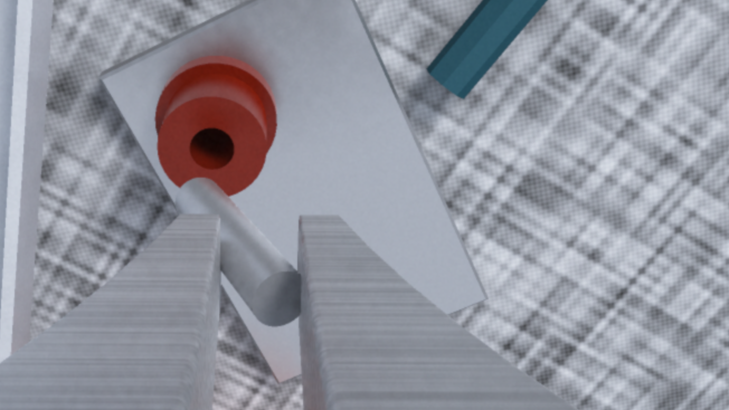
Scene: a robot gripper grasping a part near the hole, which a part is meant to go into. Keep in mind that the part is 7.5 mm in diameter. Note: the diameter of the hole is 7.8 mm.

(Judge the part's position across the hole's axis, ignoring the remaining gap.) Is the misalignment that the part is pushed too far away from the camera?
Yes
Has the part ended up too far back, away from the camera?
Yes
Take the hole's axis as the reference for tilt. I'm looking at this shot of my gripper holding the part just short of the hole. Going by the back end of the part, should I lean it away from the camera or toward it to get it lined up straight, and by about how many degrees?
Away from the camera, 6°
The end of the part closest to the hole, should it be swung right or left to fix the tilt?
It should be swung right.
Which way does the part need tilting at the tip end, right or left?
Right
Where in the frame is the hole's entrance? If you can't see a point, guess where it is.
(212, 148)
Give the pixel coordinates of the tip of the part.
(198, 200)
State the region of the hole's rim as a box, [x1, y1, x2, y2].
[189, 127, 234, 169]
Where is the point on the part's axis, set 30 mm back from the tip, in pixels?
(271, 287)
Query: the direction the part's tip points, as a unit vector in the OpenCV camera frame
[-0.38, -0.33, 0.87]
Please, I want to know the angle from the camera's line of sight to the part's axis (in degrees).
28°
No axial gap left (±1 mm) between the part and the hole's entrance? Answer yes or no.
no
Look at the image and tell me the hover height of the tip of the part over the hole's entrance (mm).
17.7 mm
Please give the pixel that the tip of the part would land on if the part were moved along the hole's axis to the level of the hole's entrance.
(205, 157)
